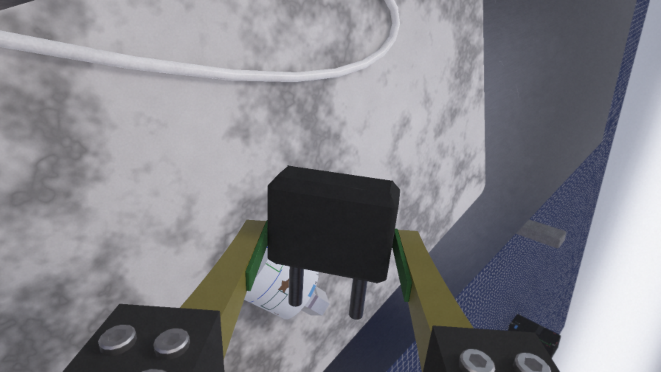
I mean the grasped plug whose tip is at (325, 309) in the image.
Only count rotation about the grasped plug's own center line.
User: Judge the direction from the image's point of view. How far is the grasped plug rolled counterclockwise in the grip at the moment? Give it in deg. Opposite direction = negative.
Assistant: -10
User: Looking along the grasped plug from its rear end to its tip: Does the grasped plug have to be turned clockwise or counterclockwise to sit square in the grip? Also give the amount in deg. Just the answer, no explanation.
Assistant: Counterclockwise, 10°
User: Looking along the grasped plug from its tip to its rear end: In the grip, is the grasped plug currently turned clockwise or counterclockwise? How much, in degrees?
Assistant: Counterclockwise, 10°
